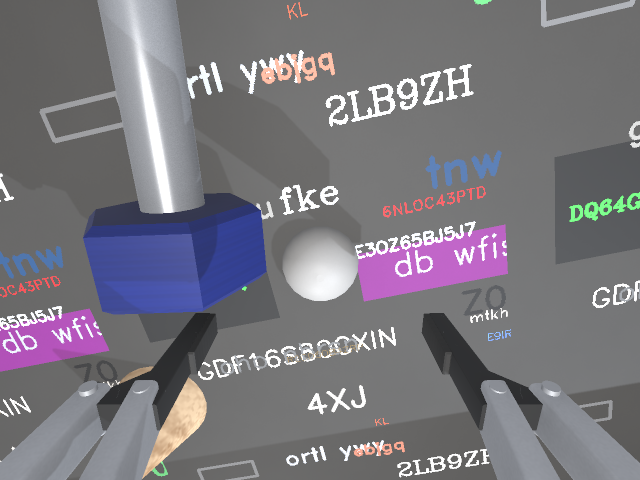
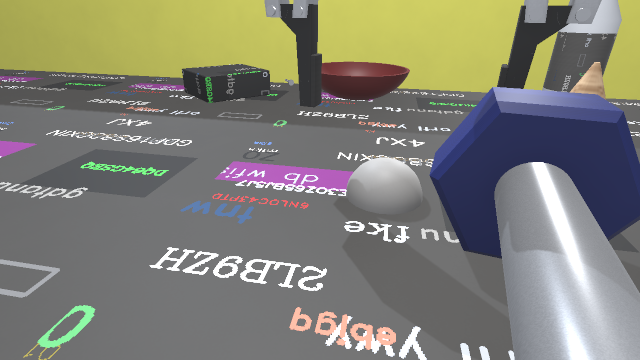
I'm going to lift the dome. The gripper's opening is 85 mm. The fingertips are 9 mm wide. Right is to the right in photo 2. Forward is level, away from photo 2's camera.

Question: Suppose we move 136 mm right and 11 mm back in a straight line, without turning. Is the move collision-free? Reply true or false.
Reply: true
